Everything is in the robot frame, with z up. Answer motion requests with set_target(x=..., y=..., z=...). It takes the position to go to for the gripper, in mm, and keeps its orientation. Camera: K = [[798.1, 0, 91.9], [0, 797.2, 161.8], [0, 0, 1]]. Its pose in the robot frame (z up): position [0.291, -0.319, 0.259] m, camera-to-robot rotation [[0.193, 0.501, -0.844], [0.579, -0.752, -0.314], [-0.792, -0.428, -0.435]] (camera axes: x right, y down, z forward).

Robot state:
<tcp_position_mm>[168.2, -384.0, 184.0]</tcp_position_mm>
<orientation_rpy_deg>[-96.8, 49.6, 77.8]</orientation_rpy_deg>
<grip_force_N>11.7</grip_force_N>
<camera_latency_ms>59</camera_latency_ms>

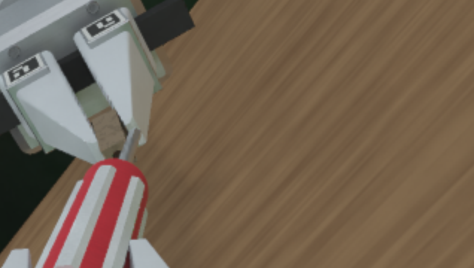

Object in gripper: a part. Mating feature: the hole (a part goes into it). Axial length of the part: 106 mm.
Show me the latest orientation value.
[-96.8, 49.6, 77.8]
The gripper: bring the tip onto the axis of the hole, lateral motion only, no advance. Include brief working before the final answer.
Now at [168.2, -384.0, 184.0]
Move by [0.1, -9.1, -1.1]
x: 168.2 + 0.1 = 168.3
y: -384.0 - 9.1 = -393.1
z: 184.0 - 1.1 = 182.9
=> set_target(x=168.3, y=-393.1, z=182.9)
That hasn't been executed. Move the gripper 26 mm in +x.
set_target(x=194.2, y=-384.0, z=184.0)
